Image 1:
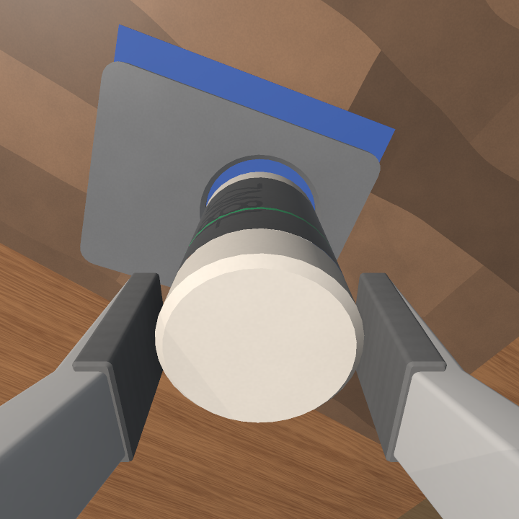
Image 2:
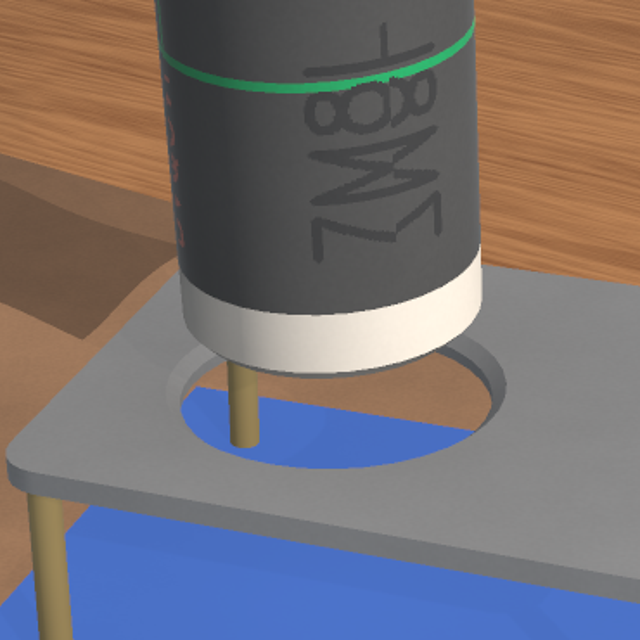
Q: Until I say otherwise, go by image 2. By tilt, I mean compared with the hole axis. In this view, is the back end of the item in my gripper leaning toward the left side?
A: Yes

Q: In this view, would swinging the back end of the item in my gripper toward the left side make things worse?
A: Yes

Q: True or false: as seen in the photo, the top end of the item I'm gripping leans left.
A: True
